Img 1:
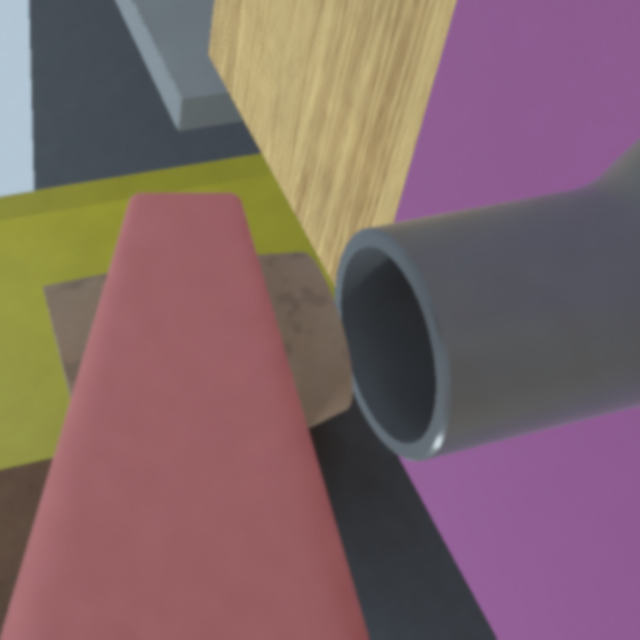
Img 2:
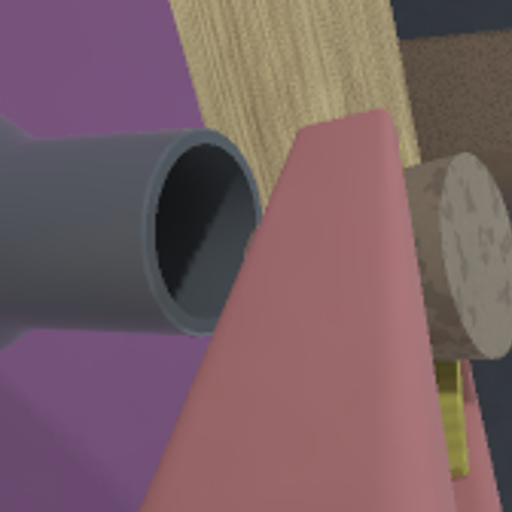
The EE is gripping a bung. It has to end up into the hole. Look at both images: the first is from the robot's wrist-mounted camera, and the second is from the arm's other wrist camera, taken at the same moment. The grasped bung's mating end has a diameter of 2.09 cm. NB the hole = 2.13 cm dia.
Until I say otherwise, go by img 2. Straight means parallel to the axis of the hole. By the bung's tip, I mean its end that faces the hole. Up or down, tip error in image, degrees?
Down 8°

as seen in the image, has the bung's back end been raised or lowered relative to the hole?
it's been raised.

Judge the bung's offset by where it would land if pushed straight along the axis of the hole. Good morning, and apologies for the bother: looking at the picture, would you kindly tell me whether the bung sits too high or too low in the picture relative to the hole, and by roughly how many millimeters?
Too low, by 6.4 mm

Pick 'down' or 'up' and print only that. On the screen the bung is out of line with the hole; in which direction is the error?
down

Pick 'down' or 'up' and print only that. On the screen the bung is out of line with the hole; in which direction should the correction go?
up

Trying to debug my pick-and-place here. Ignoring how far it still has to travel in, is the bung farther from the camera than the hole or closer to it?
Farther

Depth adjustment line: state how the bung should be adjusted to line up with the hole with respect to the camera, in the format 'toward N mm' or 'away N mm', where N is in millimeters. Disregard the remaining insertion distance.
toward 2.0 mm

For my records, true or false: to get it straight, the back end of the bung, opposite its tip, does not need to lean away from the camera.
False
